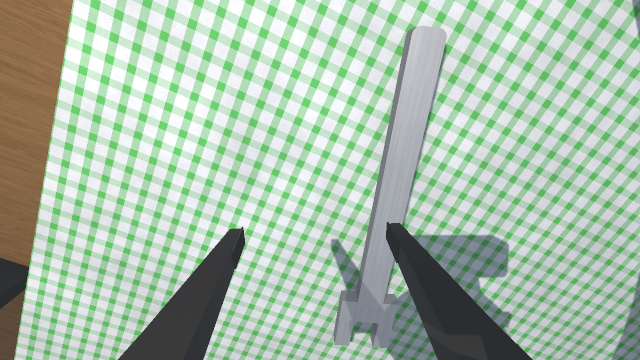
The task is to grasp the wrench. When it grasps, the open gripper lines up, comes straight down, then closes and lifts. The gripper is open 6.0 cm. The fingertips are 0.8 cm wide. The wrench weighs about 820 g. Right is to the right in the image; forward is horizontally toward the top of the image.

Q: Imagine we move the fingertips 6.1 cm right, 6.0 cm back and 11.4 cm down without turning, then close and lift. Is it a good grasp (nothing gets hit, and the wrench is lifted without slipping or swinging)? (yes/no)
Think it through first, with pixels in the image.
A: Open fingertips: (351, 224) and (421, 221)
Their height above the table: 0.7 cm
Way in: clear.
The fingers overlap it by 0.6 cm from their tips.
Width at the pads: 2.4 cm
Once gripped, the pads press on it about 10° from head-on.
Weight: about 820 g
Center of mass: (384, 228), 0.6 cm horizontally from the middle of where it's gripped
The pads can hold that.
Answer: yes
